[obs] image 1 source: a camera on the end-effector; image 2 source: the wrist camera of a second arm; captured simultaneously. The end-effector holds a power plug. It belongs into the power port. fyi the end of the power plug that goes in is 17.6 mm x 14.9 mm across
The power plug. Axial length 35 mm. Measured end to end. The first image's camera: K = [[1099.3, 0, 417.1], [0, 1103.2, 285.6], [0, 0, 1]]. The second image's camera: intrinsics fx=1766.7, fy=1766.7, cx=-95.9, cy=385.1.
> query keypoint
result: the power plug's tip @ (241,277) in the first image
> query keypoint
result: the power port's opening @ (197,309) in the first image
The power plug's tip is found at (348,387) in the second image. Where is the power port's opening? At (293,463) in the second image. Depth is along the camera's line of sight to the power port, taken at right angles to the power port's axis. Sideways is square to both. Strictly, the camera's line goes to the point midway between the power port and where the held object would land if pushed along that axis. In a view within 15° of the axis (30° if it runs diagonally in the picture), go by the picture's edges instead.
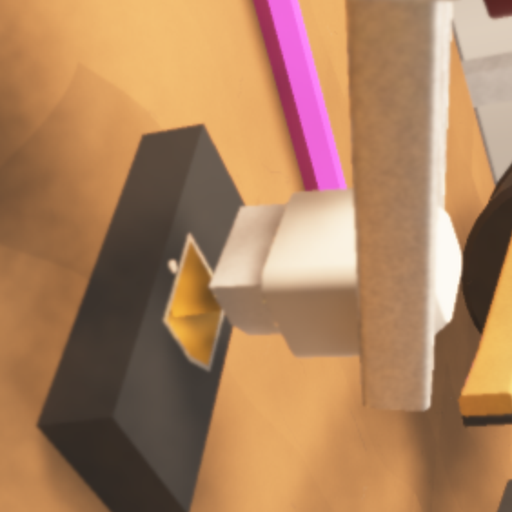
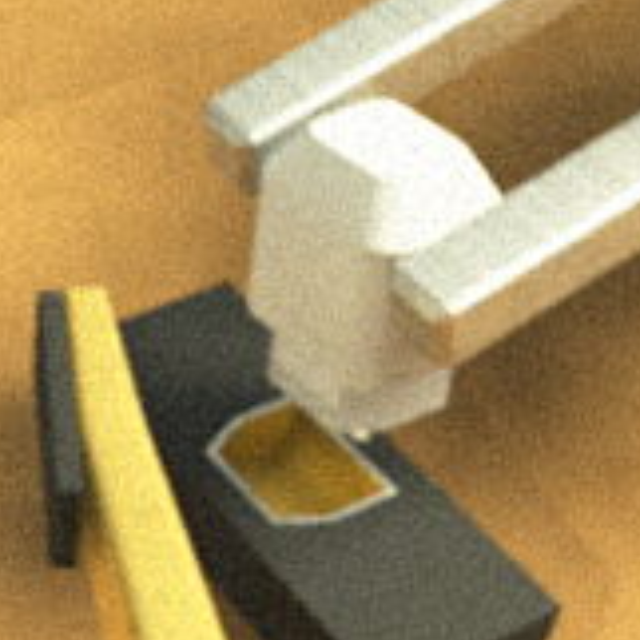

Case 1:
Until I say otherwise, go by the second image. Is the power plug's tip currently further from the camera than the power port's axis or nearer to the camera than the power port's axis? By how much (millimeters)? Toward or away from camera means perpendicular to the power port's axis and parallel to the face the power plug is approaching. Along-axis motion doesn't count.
5 mm further
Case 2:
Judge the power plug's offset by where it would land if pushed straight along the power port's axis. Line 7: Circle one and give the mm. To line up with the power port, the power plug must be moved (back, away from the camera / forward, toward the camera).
Forward, toward the camera, 5 mm
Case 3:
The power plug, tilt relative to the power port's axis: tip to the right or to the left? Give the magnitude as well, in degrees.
5.2 degrees right
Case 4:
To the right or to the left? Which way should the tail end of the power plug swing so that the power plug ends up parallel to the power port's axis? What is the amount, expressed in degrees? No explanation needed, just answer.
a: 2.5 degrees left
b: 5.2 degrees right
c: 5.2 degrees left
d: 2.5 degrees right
b
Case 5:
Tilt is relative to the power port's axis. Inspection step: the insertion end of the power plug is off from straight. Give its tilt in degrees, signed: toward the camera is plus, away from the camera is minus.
3.9°
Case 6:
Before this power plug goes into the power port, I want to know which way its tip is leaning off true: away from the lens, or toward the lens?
Toward the lens
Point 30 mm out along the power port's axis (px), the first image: (366,285)
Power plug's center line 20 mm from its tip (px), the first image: (355,271)
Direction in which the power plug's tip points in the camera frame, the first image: [-0.95, 0.04, 0.30]
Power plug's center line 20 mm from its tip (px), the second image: (369,251)
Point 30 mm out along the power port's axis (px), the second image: (342,281)
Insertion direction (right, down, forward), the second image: [-0.03, 0.72, 0.70]
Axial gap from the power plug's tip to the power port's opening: 10 mm
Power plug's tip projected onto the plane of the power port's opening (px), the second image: (331,446)
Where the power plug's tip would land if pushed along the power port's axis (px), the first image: (182,285)
